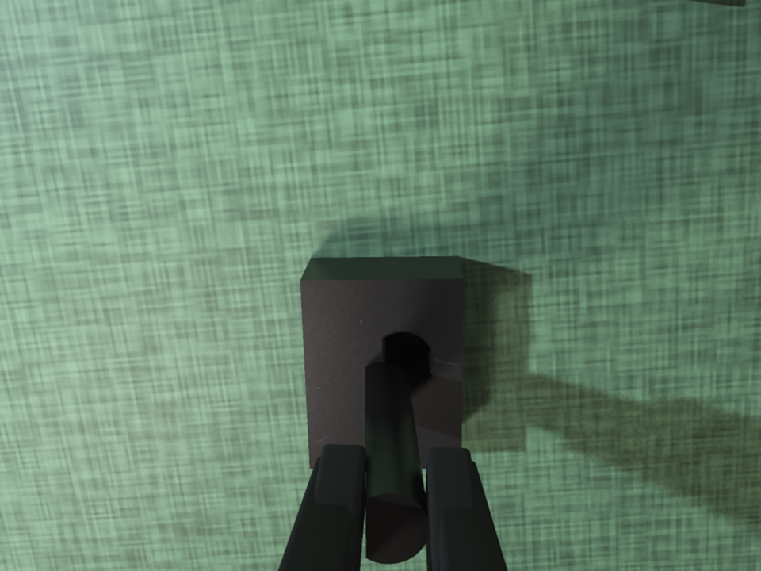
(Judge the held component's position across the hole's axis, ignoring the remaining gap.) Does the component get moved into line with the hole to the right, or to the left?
right

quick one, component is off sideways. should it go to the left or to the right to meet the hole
to the right

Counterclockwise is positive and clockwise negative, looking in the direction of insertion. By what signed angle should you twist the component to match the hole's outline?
+2°

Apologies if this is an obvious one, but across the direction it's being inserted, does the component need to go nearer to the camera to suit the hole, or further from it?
nearer

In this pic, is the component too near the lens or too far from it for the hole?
Too far

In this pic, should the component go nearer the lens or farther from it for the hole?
Nearer

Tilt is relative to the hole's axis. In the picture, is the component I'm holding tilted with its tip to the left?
Yes

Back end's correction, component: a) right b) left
b
